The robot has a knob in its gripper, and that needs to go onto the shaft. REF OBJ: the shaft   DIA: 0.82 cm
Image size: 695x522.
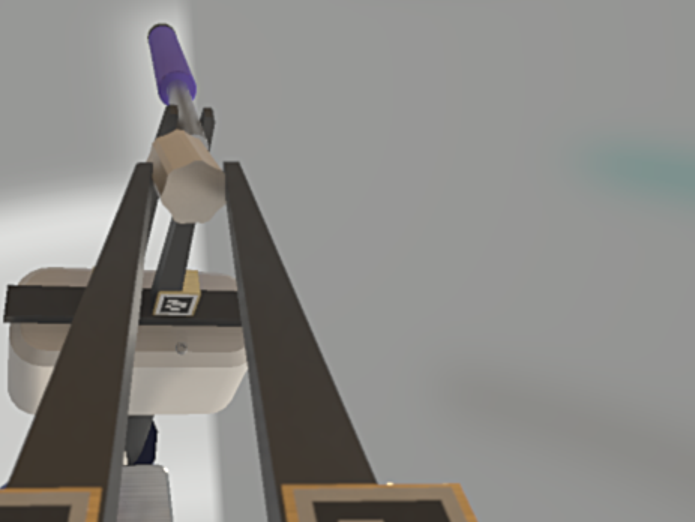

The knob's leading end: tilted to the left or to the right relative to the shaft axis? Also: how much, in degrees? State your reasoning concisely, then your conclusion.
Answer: Leading end at [176, 158]
20 mm back along its center line: [194, 191]
If it were straight, that would be at [182, 191]
The difference has a component of 11.1 px to the right
At about 4.61 px/mm, that's 11.1 / 4.61 = 2.4 mm
Its rear end leans asin(2.4 / 20) = 7° that way, so its leading end points to the left
Answer: left, 7°
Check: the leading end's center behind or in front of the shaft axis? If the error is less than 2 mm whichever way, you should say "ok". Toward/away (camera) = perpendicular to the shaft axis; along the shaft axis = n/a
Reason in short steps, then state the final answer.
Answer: Leading end at [176, 158], shaft at [194, 148]
Gap along the axis ≈ 27.3 mm
Pushed straight on, it lands at [168, 124]
Its miss has a component of 29.1 px toward the viewer
Scale that way ≈ 3.31 px/mm
Offset = 29.1 / 3.31 = 8.8 mm
Answer: in front
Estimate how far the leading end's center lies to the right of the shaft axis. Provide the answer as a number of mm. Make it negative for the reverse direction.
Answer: -5.4
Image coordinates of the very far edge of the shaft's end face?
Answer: [197, 161]
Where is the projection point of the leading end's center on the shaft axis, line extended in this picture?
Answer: [205, 185]
